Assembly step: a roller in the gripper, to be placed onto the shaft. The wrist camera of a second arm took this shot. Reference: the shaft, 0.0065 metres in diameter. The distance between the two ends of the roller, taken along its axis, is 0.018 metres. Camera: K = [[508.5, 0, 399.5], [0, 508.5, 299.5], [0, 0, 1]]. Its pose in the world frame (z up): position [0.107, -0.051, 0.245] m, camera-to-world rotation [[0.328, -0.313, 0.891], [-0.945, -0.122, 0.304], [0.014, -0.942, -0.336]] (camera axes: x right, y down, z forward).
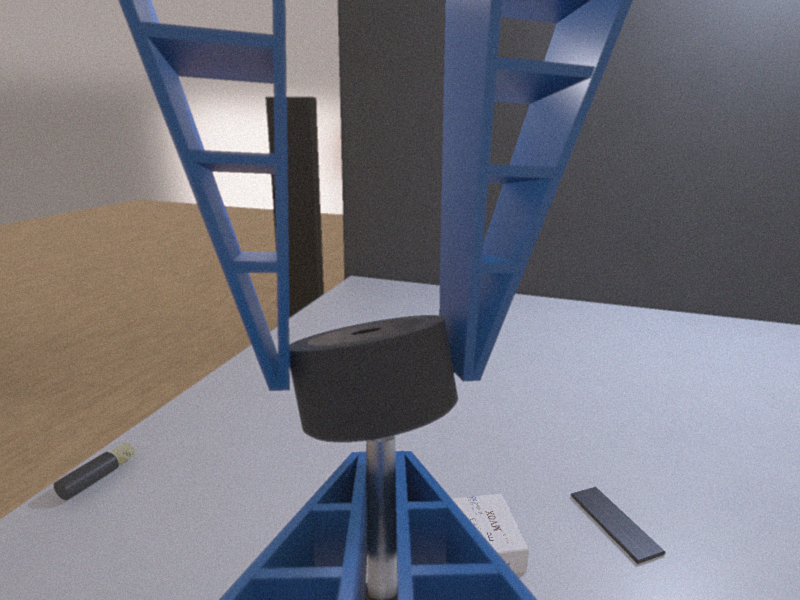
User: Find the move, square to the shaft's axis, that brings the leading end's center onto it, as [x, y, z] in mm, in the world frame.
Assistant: [1.8, 0.9, -0.7]

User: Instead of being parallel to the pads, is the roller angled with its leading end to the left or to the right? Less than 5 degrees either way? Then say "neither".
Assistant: right

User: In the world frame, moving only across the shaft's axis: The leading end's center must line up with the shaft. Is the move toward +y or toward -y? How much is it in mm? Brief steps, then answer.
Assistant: Move to the right ≈ -0.2 mm, along [0.37, -0.93, 0.01]
Move further from the camera ≈ 2.1 mm, along [0.88, 0.34, -0.34]
y: -0.2 × -0.93 + 2.1 × 0.34 = 0.9 mm
So: +y, 0.9 mm

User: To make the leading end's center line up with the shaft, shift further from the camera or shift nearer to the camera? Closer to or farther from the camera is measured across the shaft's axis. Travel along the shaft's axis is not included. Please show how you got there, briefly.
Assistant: Leading end at (381, 412), shaft at (380, 435)
Gap along the axis ≈ 5.5 mm
Pushed straight on, it lands at (381, 438)
Its miss has a component of 2.6 px nearer to the camera
Scale that way ≈ 1.22 px/mm
Offset = 2.6 / 1.22 = 2.1 mm
So: further

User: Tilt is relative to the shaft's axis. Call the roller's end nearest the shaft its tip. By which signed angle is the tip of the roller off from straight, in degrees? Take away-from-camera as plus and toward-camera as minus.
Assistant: +4°

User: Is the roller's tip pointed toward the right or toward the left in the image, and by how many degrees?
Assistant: Toward the right, 10°

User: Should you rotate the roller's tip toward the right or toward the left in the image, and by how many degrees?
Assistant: Toward the left, 10°

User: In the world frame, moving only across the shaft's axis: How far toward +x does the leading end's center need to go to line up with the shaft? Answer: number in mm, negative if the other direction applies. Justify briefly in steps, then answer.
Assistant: Move to the right ≈ -0.2 mm, along [0.37, -0.93, 0.01]
Move further from the camera ≈ 2.1 mm, along [0.88, 0.34, -0.34]
x: -0.2 × 0.37 + 2.1 × 0.88 = 1.8 mm
So: 1.8

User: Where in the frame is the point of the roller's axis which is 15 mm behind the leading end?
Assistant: (368, 345)

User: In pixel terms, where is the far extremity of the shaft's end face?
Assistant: (380, 432)

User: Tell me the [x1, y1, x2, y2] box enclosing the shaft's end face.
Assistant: [367, 432, 393, 439]

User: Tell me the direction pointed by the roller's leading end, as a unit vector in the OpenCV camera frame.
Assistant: [0.18, 0.98, 0.08]

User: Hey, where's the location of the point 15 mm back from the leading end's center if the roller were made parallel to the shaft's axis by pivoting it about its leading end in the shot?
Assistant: (380, 343)

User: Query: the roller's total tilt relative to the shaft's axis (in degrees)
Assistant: 11 degrees
